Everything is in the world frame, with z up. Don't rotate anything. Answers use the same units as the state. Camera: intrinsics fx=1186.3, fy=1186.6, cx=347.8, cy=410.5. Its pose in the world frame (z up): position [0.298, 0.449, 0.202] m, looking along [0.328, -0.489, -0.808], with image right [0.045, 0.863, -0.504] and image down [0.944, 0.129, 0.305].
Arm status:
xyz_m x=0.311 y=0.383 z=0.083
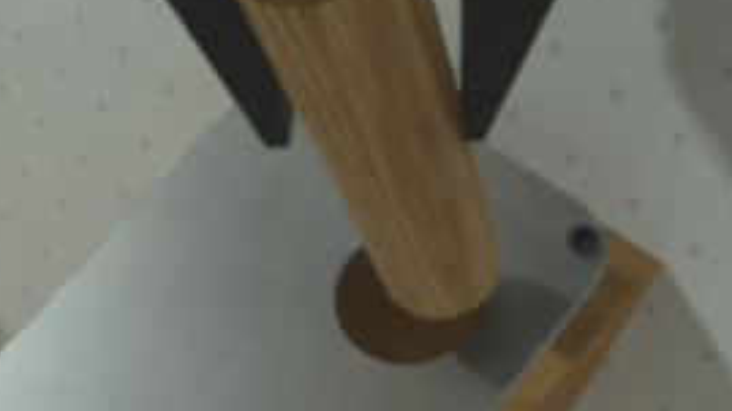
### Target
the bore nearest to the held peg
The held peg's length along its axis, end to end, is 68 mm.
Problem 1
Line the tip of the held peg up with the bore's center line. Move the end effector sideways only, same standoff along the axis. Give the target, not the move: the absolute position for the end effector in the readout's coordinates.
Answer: x=0.312 y=0.378 z=0.086
